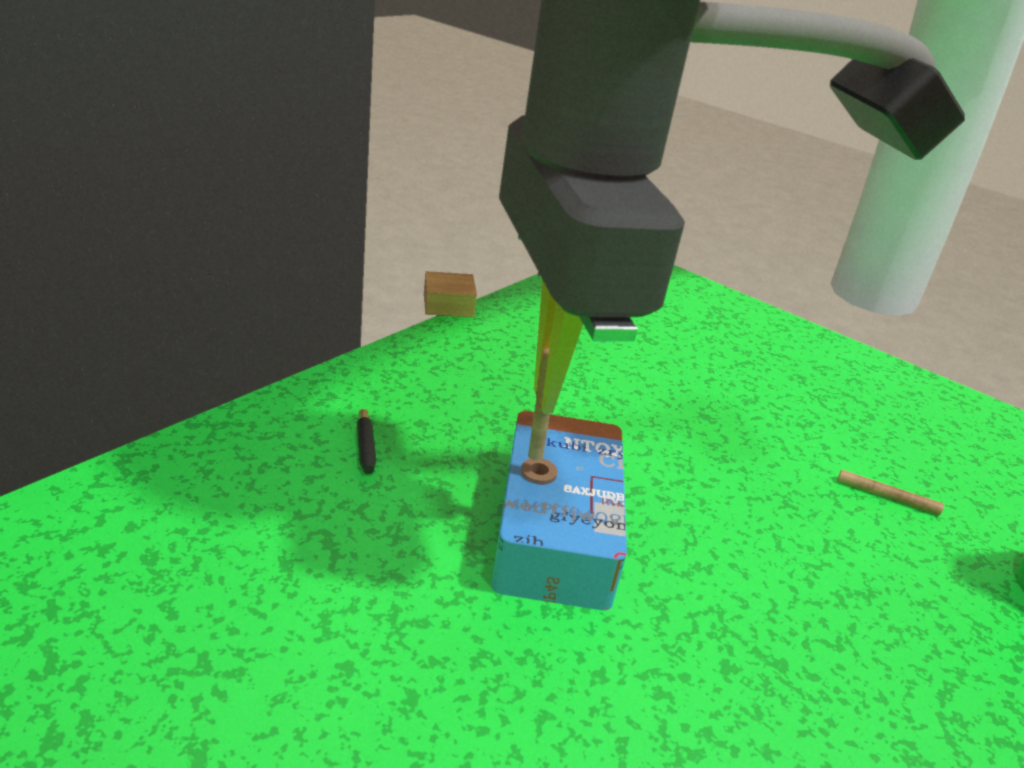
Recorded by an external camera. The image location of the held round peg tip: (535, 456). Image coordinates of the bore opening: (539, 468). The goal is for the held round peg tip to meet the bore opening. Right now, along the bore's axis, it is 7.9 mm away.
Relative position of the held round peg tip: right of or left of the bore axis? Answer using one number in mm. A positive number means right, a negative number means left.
-3.0
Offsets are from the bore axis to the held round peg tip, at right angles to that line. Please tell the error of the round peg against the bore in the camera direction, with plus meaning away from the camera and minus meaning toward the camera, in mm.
-1.2 mm
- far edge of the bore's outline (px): (540, 463)
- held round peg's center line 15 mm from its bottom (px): (539, 429)
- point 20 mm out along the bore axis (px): (546, 435)
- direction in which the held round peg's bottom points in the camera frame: [-0.11, 0.86, 0.51]
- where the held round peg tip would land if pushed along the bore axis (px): (533, 469)
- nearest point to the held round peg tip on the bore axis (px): (542, 455)
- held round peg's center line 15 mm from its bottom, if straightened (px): (540, 430)
